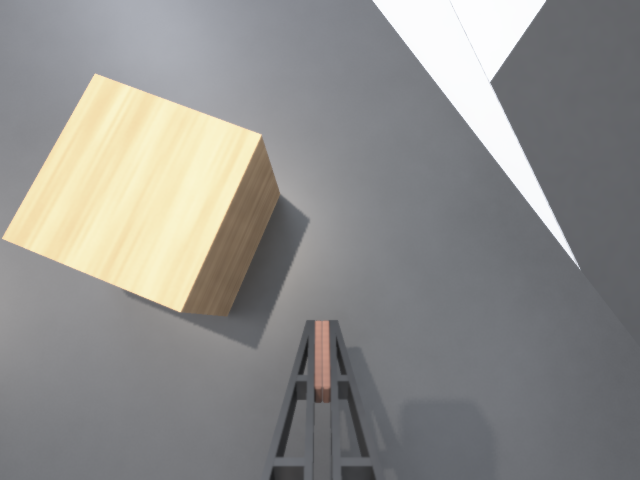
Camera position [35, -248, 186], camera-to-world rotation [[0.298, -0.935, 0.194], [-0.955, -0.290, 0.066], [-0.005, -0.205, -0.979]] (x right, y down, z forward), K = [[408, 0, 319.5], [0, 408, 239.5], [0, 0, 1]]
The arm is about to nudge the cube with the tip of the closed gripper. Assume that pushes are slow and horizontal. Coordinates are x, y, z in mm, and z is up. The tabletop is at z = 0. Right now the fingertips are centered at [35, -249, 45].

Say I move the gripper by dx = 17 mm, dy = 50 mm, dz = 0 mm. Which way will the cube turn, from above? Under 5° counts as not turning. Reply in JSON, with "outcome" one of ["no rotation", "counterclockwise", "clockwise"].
{"outcome": "no rotation"}

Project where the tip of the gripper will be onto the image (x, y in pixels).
[201, 236]

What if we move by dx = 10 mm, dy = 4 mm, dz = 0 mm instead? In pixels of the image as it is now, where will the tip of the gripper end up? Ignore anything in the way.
[320, 294]

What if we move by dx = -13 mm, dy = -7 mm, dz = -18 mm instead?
[329, 366]
